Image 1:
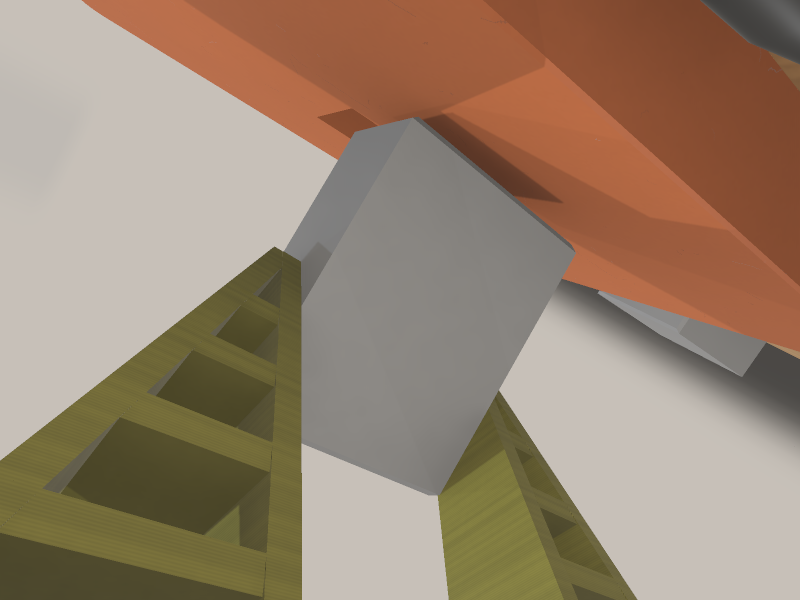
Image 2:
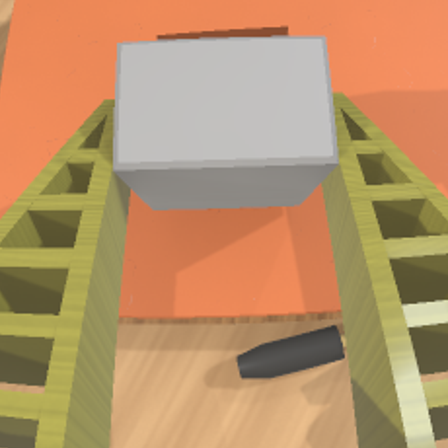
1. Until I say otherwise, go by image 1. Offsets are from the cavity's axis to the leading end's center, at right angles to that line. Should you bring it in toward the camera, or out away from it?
Out away from it
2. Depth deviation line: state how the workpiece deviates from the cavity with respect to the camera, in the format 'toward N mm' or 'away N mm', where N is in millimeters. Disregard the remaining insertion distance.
toward 24.9 mm
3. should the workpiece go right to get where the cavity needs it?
no
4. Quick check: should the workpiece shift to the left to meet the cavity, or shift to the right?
It should shift to the left.
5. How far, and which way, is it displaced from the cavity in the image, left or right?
11.1 mm right
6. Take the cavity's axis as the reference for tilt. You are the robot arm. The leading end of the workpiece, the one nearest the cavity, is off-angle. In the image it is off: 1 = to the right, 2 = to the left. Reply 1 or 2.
1
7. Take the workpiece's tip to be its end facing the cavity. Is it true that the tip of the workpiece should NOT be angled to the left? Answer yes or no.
no
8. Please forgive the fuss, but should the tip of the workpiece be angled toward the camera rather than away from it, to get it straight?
Yes
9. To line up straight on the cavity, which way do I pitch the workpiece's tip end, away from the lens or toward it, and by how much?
Toward the lens, 4°
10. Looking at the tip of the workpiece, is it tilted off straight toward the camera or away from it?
Away
